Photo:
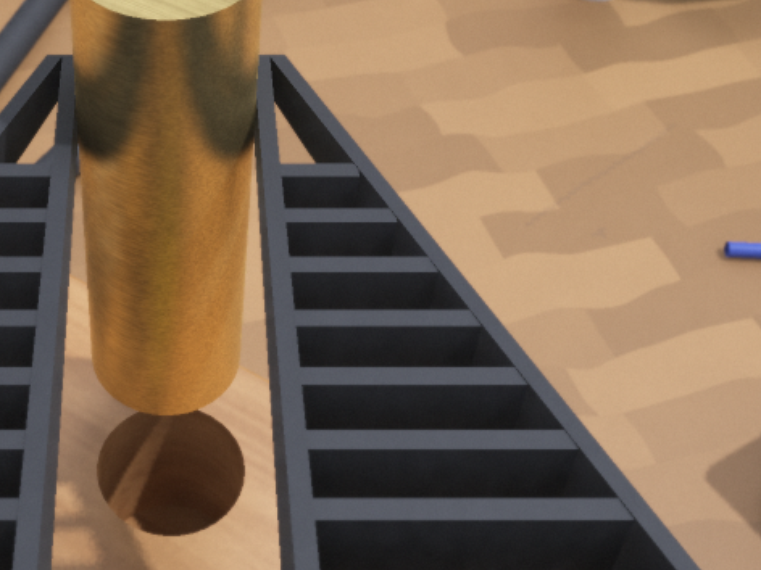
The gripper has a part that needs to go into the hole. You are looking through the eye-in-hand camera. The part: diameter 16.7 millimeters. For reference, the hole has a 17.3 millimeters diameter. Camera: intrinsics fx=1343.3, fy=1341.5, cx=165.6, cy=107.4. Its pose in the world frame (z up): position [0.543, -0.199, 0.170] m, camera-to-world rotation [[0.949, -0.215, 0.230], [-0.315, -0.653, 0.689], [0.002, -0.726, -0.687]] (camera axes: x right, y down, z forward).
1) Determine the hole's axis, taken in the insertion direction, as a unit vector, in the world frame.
[0.00, 0.00, -1.00]
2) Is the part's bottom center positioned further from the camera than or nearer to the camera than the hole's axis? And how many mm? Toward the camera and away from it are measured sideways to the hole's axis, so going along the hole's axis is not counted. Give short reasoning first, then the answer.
Bottom at (166, 352), hole at (170, 468)
Gap along the axis ≈ 14.4 mm
Pushed straight in, it lands at (165, 424)
Its miss has a component of 43.3 px further from the camera
Scale that way ≈ 7.36 px/mm
Offset = 43.3 / 7.36 = 5.9 mm
Final answer: further, 5.9 mm
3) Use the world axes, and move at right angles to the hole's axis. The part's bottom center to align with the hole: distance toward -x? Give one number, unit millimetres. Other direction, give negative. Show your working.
Move to the right ≈ 0.7 mm, along [0.95, -0.32, 0.00]
Move further from the camera ≈ -5.9 mm, along [0.32, 0.95, 0.00]
x: 0.7 × 0.95 + -5.9 × 0.32 = -1.2 mm
Final answer: 1.2
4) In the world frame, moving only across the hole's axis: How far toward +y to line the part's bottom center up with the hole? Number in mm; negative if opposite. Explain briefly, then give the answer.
Move to the right ≈ 0.7 mm, along [0.95, -0.32, 0.00]
Move further from the camera ≈ -5.9 mm, along [0.32, 0.95, 0.00]
y: 0.7 × -0.32 + -5.9 × 0.95 = -5.8 mm
Final answer: -5.8
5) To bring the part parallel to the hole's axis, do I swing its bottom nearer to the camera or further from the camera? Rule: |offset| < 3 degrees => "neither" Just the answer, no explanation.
neither
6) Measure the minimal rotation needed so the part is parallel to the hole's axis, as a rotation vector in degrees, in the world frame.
[1, 0, 0]
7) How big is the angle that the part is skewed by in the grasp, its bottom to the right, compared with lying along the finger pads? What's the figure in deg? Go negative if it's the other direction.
0
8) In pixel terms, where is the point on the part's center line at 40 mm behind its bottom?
(165, 88)
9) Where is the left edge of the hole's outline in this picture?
(97, 467)
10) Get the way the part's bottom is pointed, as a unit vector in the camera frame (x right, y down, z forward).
[0.00, 0.73, 0.68]
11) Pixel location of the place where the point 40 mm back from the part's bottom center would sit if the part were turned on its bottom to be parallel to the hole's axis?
(166, 91)
